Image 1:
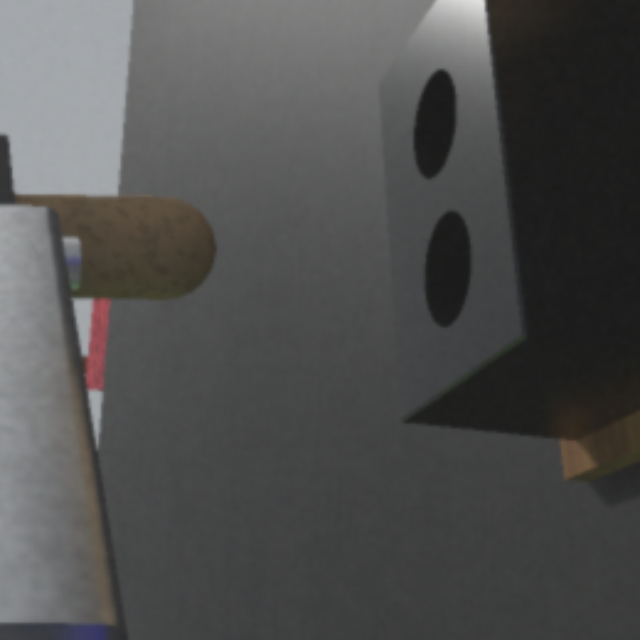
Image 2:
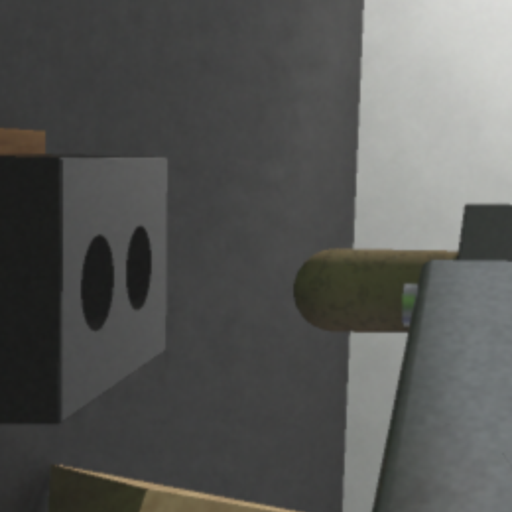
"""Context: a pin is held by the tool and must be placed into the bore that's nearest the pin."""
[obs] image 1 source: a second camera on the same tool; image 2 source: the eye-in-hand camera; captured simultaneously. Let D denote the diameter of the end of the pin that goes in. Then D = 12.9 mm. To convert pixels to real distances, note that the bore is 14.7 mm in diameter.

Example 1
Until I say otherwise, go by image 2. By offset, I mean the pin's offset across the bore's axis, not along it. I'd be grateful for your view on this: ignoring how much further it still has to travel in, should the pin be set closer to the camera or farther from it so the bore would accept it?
farther
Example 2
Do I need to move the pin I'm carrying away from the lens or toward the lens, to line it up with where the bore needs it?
I need to move it away from the lens.
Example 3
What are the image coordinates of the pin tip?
[295, 289]
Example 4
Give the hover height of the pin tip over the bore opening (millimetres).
29 mm
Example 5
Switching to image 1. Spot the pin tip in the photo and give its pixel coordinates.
[213, 248]
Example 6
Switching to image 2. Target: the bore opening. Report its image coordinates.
[98, 282]
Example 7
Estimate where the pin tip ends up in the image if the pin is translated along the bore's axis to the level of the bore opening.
[96, 286]
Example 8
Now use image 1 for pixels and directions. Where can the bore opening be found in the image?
[446, 268]
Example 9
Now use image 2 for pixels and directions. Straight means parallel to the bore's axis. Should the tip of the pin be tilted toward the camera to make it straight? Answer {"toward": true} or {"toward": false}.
{"toward": true}
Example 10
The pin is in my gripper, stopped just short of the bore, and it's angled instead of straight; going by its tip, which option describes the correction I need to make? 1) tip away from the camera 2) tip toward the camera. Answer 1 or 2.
2
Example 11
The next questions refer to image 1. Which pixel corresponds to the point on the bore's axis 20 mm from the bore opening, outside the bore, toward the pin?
[287, 251]
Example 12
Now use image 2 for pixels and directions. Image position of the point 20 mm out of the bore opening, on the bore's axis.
[233, 284]
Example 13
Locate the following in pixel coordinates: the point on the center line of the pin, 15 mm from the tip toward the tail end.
[392, 291]
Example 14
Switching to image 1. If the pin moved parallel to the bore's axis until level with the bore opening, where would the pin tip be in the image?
[448, 273]
